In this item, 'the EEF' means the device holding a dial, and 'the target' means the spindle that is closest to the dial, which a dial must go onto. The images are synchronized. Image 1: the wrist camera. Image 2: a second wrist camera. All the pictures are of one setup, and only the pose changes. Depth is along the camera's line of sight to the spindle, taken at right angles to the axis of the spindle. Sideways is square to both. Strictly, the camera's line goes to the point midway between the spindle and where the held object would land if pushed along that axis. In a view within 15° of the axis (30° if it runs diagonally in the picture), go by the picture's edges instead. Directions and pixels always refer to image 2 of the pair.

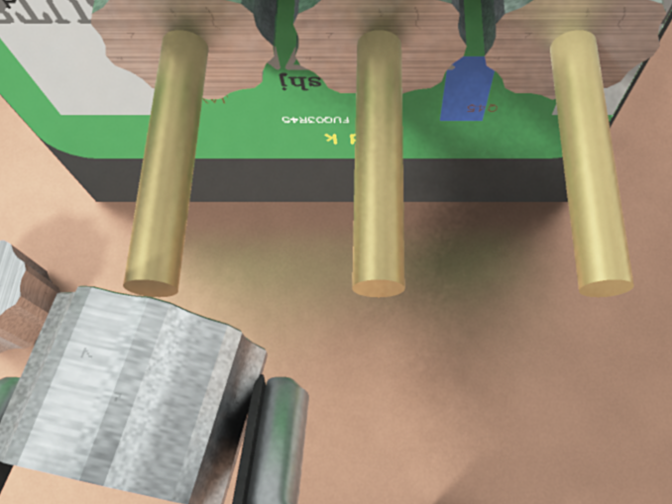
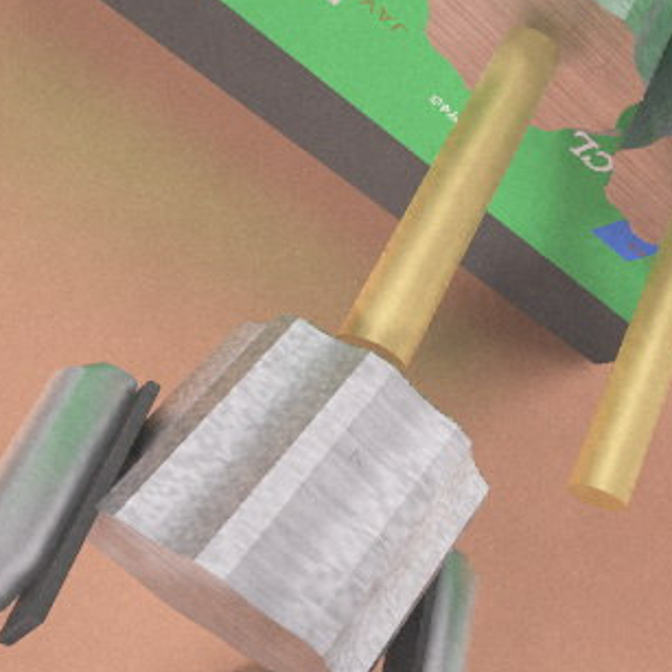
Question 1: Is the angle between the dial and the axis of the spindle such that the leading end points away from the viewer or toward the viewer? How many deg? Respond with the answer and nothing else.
Away, 5°
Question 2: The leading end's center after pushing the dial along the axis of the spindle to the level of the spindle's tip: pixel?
(388, 369)

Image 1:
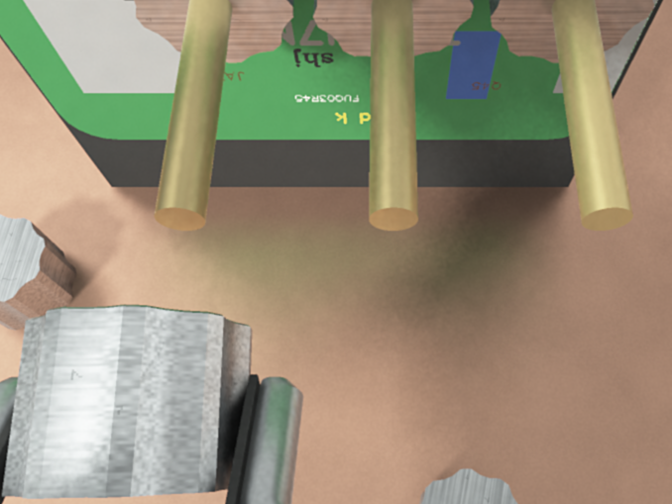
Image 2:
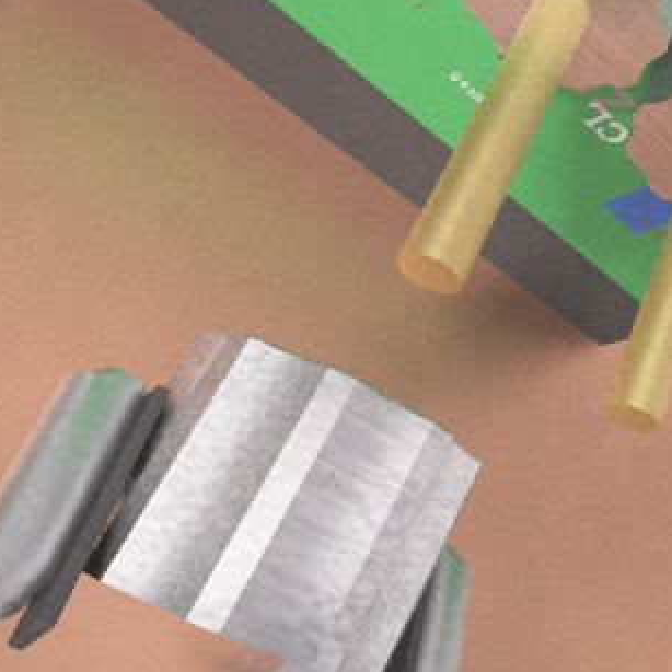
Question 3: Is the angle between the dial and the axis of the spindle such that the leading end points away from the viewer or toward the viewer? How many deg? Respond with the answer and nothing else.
Toward, 8°
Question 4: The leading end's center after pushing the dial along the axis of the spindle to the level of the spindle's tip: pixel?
(418, 259)

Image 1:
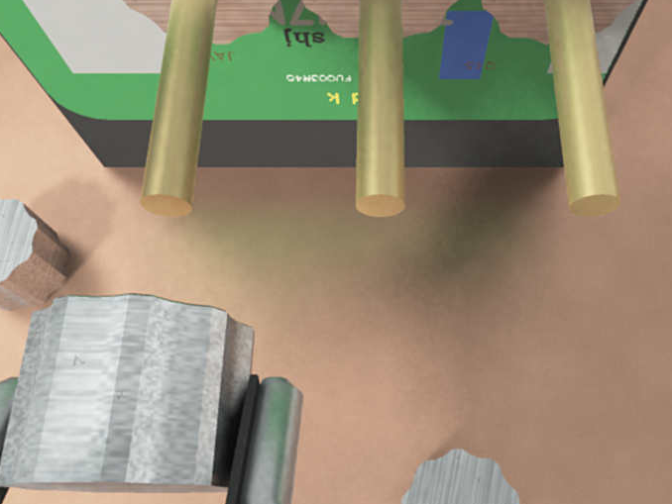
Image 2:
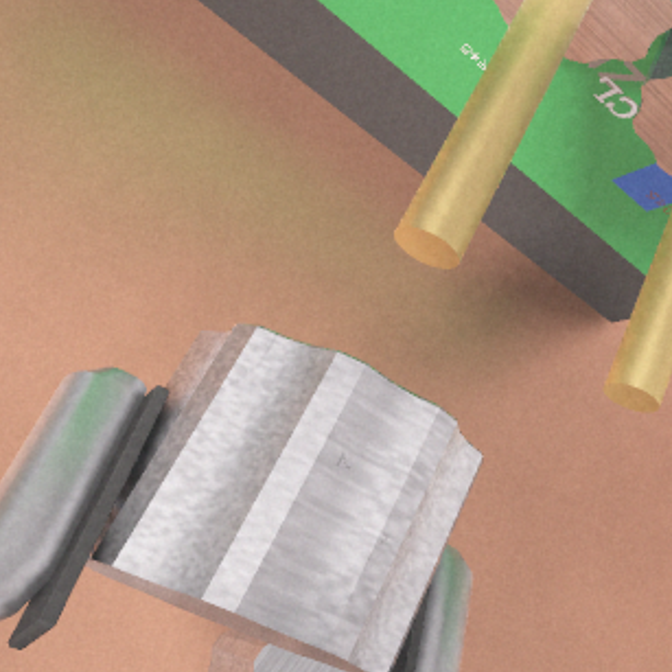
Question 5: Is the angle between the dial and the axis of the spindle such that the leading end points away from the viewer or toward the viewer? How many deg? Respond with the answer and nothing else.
0°
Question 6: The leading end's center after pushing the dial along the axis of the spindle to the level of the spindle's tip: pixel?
(426, 248)

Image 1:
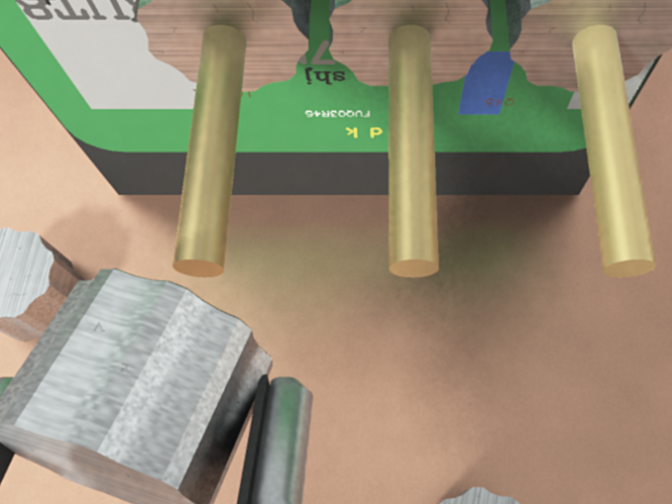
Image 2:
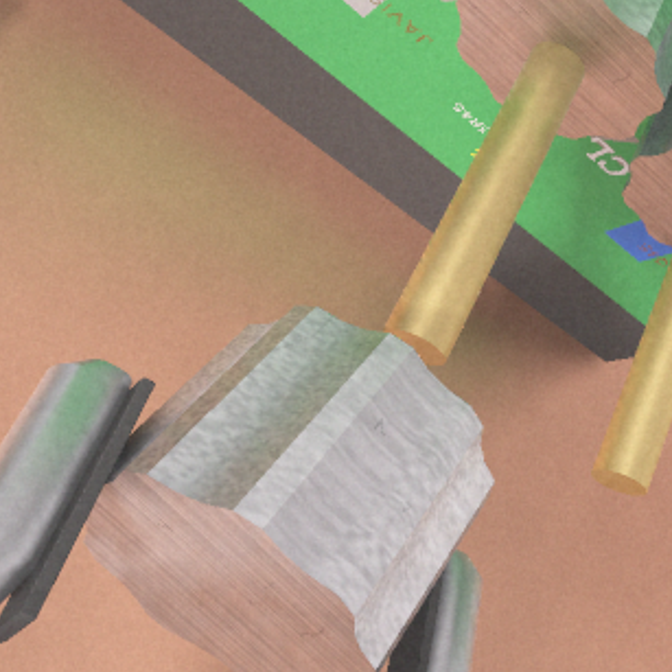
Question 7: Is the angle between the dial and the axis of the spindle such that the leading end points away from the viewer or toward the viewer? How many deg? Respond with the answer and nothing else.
Away, 18°
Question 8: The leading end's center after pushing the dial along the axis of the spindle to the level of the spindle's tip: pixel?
(408, 338)
